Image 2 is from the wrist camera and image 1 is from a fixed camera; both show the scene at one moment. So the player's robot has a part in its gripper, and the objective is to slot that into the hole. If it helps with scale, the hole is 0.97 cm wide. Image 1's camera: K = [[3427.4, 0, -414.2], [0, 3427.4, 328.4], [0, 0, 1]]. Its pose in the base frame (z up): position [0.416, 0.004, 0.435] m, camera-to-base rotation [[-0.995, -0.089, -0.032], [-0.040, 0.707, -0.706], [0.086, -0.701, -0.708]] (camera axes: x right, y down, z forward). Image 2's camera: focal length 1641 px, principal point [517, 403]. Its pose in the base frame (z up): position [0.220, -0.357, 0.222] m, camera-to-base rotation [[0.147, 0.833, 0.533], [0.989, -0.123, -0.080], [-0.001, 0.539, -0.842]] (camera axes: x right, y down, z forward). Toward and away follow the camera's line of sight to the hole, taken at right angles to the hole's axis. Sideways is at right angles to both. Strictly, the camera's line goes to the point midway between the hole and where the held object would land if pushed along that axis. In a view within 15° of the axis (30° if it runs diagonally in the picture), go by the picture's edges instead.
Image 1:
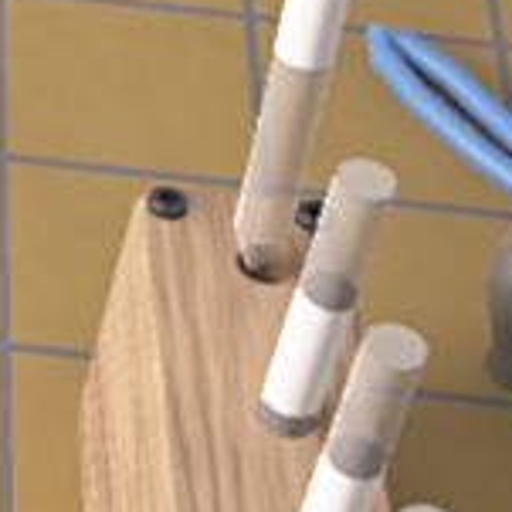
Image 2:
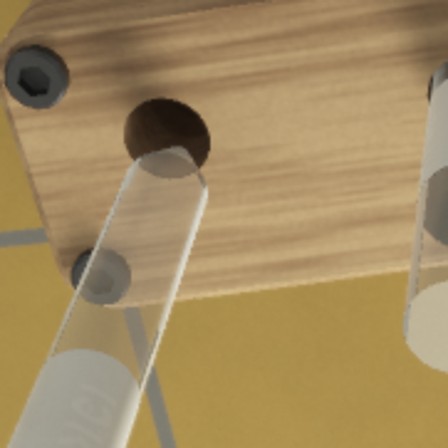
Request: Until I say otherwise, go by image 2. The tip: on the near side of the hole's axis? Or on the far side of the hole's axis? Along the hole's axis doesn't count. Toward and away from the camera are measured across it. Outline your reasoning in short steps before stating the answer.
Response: Image 2: tip at [179, 155], hole at [167, 139]
Image 1: tip at [253, 266], hole at [264, 264]
Let g be the gap along the axis, d the offset away from image 2's camera, and s the offset to the right in image 2
s ≈ 1.9 mm
In image 2 it looks 1.1 mm out along the axis: 0.44 g + 0.9 d - 0.01 s = 1.1
In image 1 it looks -0.8 mm out along the axis: 0.75 g + 0.21 d - 0.63 s = -0.8
Solving: g = 0.2 mm, d = 1.1 mm
Answer: far side

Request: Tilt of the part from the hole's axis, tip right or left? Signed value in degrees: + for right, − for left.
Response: -1

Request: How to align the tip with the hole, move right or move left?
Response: left

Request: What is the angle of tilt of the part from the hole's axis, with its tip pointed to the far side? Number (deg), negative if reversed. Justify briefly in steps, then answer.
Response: Tip at [179, 155]
50 mm back along its center line: [79, 416]
If it were straight, that would be at [78, 393]
The difference has a component of 21.1 px to the far side
At about 9.4 px/mm, that's 21.1 / 9.4 = 2.2 mm
Its rear end leans asin(2.2 / 50) = 3° that way, so its tip points to the near side
Answer: -3
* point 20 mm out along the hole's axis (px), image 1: [293, 175]
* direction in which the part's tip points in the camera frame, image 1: [-0.04, 0.71, 0.70]
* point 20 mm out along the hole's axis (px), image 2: [131, 218]
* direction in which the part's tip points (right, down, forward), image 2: [0.01, -0.58, 0.82]
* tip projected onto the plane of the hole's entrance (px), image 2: [179, 154]
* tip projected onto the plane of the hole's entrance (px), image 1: [253, 266]

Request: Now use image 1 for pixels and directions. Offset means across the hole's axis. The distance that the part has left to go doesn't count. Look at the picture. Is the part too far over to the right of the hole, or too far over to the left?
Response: left

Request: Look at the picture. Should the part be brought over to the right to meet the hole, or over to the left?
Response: right
